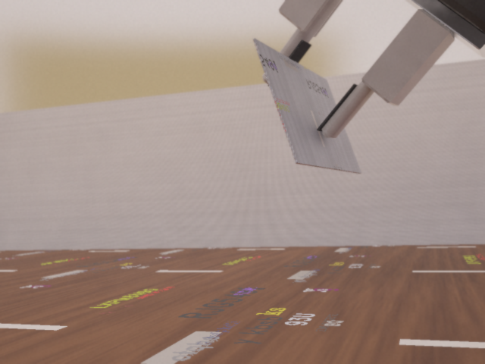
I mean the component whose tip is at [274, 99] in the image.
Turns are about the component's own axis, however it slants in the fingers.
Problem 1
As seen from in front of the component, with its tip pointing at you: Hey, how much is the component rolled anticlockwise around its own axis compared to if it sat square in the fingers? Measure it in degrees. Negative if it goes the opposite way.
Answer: -27
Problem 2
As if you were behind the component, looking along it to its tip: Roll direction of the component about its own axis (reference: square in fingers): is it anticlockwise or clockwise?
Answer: Anticlockwise
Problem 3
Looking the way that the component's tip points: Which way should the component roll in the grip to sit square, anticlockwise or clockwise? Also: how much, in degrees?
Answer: 27° clockwise
